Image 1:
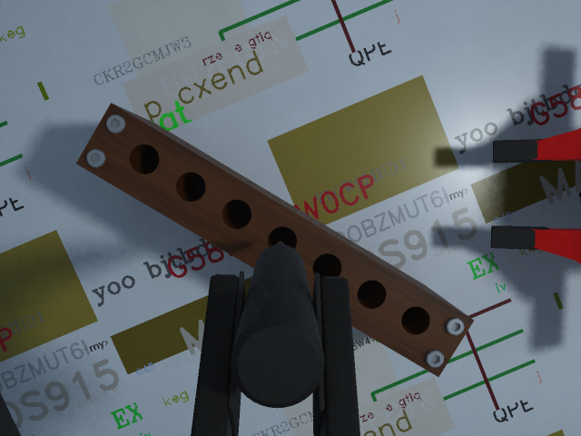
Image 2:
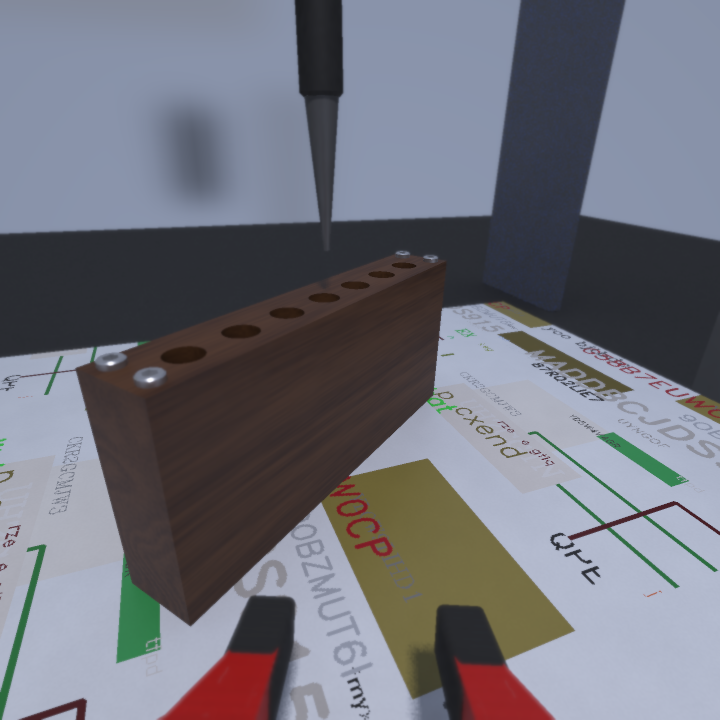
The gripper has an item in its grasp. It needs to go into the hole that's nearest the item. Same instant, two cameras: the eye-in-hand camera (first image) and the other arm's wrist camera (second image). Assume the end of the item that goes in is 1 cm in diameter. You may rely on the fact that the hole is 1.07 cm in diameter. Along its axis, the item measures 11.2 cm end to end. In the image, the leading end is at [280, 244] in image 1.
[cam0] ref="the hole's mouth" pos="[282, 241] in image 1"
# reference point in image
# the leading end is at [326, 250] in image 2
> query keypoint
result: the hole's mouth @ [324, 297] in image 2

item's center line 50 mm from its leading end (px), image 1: [279, 273]
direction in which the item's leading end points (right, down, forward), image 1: [-0.02, -0.10, 1.00]
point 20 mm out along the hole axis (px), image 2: [323, 237]
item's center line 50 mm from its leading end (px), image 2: [320, 68]
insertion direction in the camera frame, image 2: [-0.02, 0.90, 0.43]
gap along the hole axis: 15.7 mm
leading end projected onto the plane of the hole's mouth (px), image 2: [327, 297]
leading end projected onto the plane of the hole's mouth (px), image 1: [280, 239]
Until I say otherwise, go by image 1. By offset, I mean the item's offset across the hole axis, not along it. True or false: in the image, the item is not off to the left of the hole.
False
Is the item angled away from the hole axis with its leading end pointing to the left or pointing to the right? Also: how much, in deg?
right, 1°
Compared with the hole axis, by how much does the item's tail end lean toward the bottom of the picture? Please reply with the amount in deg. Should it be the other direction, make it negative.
+1
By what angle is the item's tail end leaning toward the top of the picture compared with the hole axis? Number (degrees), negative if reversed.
-1
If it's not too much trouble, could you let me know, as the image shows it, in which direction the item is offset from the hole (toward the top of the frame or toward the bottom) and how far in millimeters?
Toward the top of the frame, 0.8 mm
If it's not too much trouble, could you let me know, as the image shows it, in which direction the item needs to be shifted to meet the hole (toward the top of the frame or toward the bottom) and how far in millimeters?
Toward the bottom of the frame, 0.8 mm
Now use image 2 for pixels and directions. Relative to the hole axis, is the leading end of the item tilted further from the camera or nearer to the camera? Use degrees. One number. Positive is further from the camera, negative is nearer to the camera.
-1
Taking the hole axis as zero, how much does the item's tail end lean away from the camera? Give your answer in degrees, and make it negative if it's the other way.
+1
